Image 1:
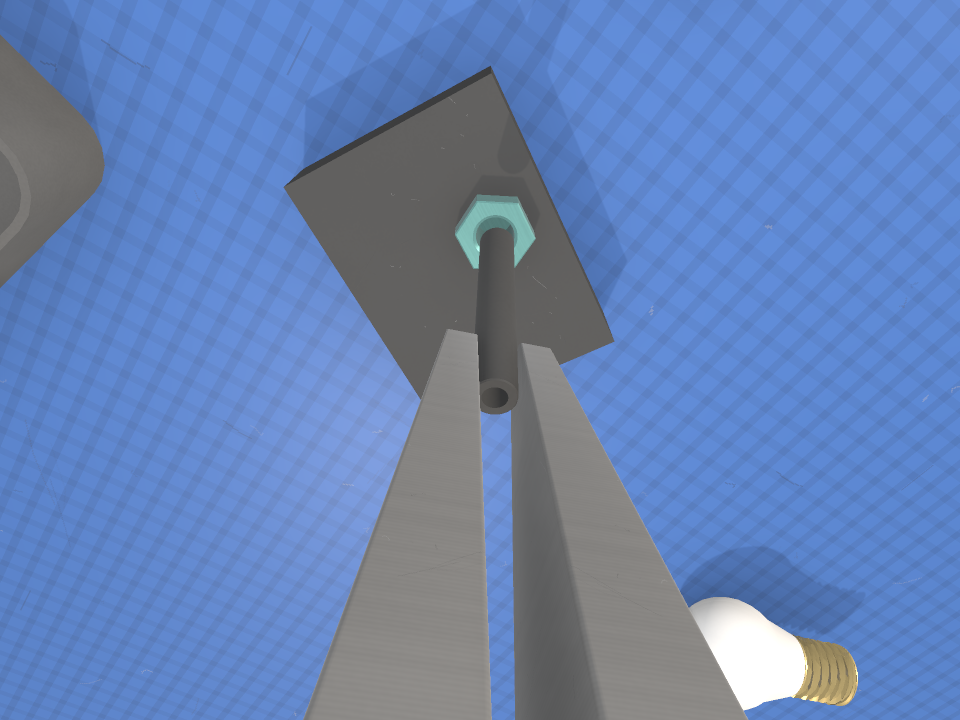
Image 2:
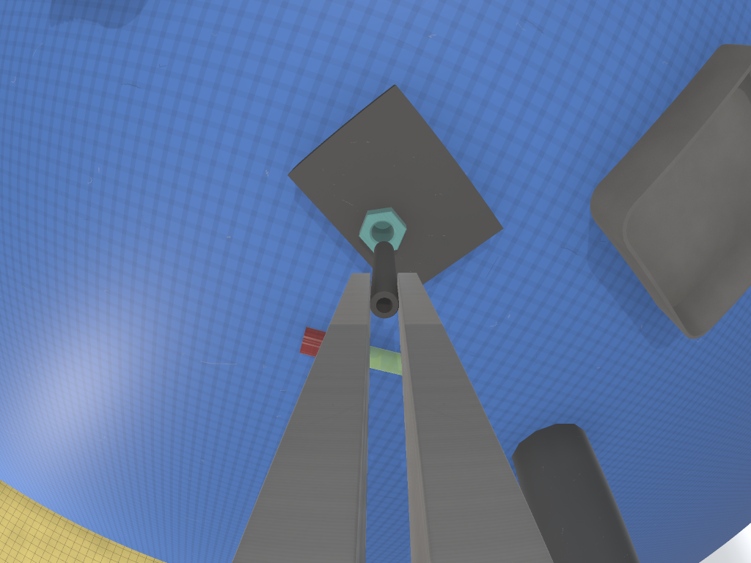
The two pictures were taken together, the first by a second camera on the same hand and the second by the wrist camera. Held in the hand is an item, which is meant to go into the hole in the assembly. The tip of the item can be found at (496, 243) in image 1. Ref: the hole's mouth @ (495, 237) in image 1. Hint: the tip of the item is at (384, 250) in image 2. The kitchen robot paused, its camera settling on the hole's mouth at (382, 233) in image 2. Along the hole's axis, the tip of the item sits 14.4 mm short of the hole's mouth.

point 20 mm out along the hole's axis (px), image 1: (496, 261)
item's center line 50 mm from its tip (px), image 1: (495, 355)
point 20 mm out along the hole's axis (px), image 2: (383, 249)
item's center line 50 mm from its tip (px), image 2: (384, 290)
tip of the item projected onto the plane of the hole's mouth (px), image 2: (383, 238)
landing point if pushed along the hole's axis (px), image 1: (496, 226)

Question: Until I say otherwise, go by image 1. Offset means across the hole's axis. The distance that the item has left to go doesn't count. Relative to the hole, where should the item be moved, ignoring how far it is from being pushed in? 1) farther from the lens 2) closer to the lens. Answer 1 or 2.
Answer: 1

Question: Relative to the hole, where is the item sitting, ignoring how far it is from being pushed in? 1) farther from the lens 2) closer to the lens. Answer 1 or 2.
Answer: 2

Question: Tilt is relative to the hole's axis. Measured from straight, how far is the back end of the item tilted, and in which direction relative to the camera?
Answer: 8°, away from the camera

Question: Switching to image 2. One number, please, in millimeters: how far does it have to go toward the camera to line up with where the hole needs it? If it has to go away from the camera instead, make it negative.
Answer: +3.0 mm

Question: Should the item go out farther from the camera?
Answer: No

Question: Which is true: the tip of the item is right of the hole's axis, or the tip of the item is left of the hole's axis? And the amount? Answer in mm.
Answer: right, 0.3 mm
